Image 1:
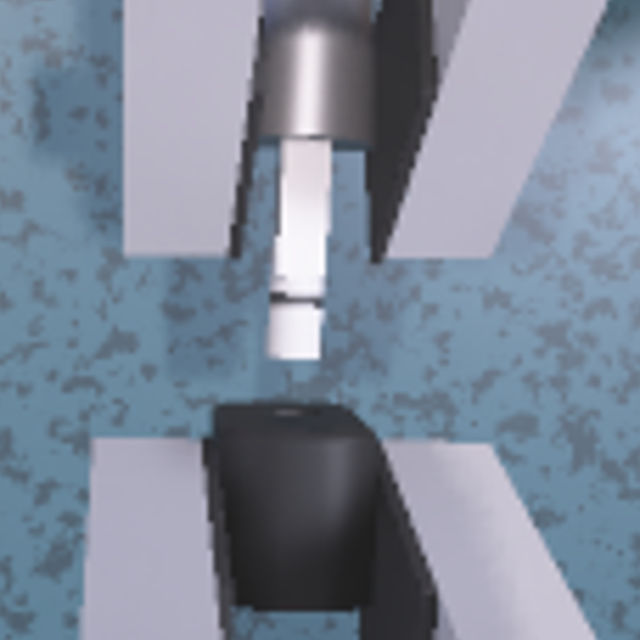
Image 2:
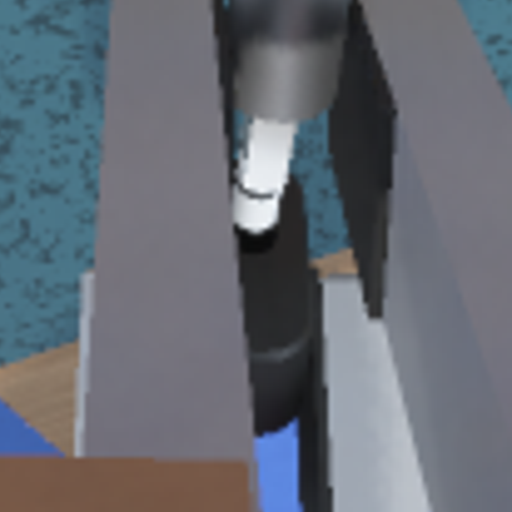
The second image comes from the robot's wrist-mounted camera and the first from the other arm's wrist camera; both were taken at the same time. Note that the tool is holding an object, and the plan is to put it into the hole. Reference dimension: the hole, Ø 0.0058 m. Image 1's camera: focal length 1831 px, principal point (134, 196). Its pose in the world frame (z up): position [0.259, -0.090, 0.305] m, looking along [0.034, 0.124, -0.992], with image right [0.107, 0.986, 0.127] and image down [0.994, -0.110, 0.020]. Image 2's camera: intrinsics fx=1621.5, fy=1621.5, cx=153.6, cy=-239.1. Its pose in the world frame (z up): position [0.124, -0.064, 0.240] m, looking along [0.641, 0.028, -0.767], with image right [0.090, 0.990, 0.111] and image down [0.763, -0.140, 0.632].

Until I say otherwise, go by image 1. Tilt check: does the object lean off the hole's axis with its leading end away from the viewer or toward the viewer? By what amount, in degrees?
5° toward
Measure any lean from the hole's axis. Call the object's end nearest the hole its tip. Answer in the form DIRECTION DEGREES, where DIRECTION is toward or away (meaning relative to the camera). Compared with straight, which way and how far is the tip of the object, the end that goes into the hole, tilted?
toward 5
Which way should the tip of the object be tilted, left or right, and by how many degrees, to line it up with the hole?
Right, 2 degrees
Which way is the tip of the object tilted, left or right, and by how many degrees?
Left, 2 degrees
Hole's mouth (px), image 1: (293, 411)
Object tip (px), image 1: (292, 358)
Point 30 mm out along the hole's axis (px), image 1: (297, 103)
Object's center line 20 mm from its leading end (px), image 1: (303, 153)
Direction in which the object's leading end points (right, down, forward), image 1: [-0.06, 0.99, -0.09]
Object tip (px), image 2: (253, 213)
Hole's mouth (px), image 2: (252, 233)
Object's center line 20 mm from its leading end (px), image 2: (274, 84)
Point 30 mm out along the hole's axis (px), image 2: (271, 57)
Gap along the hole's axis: 5.2 mm
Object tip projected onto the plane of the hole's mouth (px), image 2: (250, 241)
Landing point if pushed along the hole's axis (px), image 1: (292, 413)
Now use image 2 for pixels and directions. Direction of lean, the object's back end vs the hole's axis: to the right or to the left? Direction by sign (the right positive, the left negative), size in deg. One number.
2
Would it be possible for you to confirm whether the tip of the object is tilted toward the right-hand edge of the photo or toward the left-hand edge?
It is tilted toward the left-hand edge.
